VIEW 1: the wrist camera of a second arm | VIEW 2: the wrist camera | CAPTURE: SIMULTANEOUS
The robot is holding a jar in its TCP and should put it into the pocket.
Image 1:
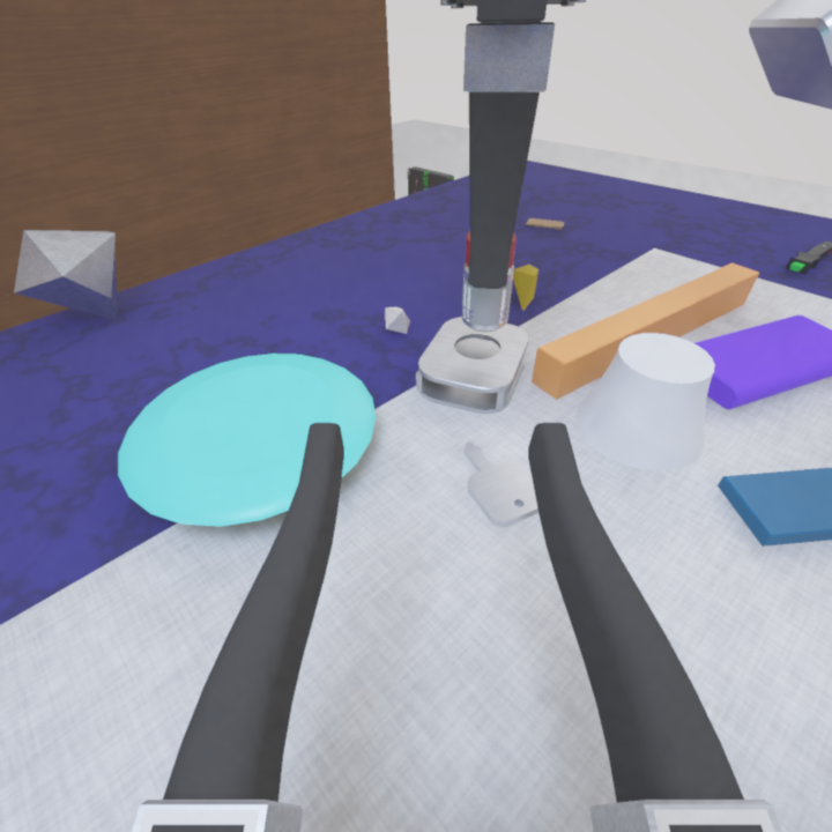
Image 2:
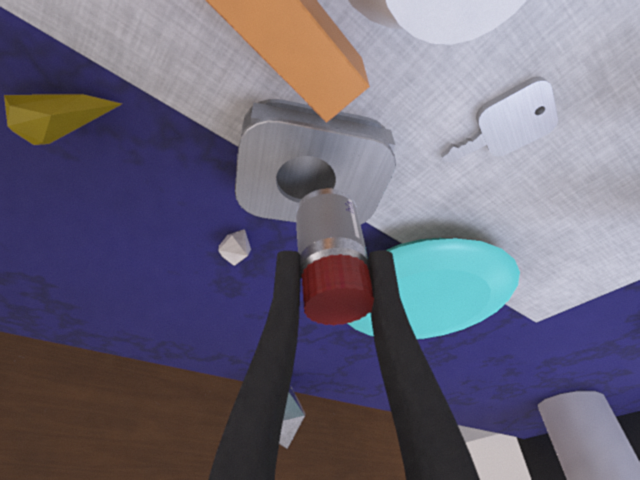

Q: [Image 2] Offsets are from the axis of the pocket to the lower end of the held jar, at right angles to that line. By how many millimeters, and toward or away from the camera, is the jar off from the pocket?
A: 2.4 mm toward the camera.
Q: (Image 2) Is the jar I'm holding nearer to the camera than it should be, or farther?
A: It's nearer than it should be.
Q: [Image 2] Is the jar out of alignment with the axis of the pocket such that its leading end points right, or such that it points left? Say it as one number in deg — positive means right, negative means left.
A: -3
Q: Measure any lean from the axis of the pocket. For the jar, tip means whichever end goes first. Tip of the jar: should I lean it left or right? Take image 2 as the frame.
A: Right.
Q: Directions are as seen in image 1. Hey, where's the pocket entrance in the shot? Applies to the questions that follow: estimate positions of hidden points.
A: (477, 346)
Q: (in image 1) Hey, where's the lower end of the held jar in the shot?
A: (484, 321)
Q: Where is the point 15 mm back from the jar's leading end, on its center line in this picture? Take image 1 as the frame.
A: (486, 294)
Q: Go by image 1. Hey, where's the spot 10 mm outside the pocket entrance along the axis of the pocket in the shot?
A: (478, 329)
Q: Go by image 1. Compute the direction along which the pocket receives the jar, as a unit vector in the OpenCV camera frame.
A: [0.02, 0.75, 0.66]
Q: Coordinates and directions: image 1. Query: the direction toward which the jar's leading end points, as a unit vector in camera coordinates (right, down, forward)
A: [0.03, 0.72, 0.69]
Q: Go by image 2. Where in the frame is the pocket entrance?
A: (306, 181)
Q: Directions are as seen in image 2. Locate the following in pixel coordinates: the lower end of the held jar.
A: (325, 208)
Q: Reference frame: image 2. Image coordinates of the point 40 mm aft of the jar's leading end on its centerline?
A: (338, 298)
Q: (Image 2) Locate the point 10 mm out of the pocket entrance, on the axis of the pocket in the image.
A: (306, 197)
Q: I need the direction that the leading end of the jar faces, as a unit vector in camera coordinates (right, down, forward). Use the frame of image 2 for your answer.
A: [-0.08, -0.76, 0.65]
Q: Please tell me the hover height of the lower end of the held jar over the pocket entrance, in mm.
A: 19.3 mm
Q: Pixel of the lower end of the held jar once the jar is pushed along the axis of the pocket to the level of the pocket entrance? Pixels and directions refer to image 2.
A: (323, 175)
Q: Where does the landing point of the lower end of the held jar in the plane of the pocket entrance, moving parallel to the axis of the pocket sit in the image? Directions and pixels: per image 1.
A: (481, 353)
